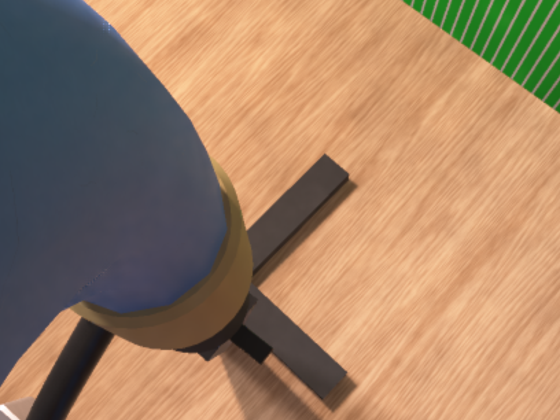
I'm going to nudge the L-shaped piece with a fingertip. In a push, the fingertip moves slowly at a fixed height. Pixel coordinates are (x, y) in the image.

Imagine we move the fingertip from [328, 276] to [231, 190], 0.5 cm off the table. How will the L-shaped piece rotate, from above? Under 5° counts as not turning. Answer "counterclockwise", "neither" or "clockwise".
counterclockwise
